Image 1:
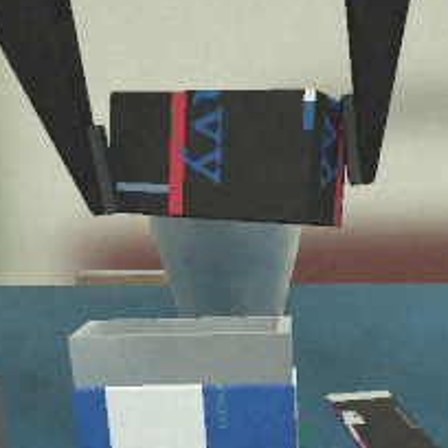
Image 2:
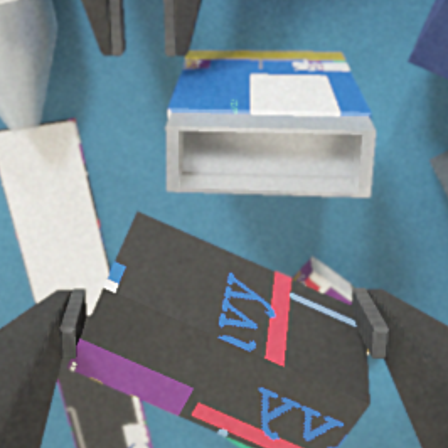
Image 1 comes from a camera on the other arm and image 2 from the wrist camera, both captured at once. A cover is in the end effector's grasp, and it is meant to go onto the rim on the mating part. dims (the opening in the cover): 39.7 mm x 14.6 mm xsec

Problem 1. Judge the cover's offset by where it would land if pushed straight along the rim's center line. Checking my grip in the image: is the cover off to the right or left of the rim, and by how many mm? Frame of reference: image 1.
Right, 9 mm
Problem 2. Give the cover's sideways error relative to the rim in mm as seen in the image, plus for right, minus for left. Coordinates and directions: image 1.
+9 mm
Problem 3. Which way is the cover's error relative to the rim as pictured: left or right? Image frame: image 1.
Right
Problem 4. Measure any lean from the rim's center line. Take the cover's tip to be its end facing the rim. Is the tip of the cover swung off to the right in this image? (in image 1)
No.
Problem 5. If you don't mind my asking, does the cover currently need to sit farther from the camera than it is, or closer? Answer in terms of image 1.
closer
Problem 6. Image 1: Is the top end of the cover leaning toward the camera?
No
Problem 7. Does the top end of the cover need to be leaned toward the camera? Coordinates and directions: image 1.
Yes
